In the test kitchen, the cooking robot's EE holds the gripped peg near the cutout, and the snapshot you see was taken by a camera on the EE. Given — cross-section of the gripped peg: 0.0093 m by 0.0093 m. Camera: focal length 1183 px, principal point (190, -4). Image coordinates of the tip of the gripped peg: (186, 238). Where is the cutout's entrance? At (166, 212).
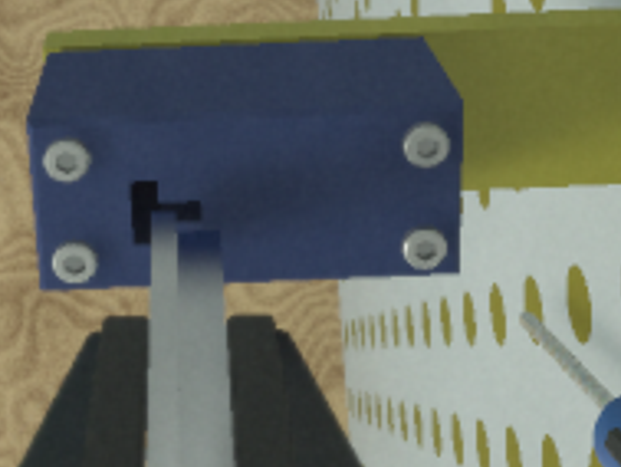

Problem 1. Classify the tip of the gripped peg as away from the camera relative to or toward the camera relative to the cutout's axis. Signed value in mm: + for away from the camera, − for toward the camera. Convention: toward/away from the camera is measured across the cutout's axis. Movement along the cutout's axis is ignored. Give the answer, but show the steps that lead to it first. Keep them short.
Tip at (186, 238), cutout at (166, 212)
Gap along the axis ≈ 3.9 mm
Pushed straight in, it lands at (186, 225)
Its miss has a component of 12.9 px away from the camera
Scale that way ≈ 6.47 px/mm
Offset = 12.9 / 6.47 = 2.0 mm
Answer: +2.0
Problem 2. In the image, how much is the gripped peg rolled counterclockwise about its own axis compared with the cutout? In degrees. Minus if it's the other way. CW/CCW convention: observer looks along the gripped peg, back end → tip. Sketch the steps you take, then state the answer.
Across its tip, its midline runs from (152, 239) to (219, 238)
Matched to the cutout, that would run from (152, 240) to (219, 237)
So it's rolled about 2° clockwise
Answer: -2
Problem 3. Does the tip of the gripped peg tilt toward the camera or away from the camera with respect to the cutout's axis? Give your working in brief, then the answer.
If it were straight, the gripped peg would be seen about 28° from end-on
It's seen about 38° from end-on
Its back end leans 38 - 28 = 10° away from the camera, so its tip points toward the camera
Answer: Toward
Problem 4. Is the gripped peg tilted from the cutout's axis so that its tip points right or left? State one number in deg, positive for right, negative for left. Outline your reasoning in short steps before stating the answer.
Tip at (186, 238)
30 mm back along its center line: (189, 403)
If it were straight, that would be at (187, 364)
The difference has a component of 2.4 px right
At about 8.78 px/mm, that's 2.4 / 8.78 = 0.3 mm
Its back end leans asin(0.3 / 30) = 1° that way, so its tip points left
Answer: -1
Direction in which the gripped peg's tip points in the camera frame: [-0.02, -0.45, 0.90]
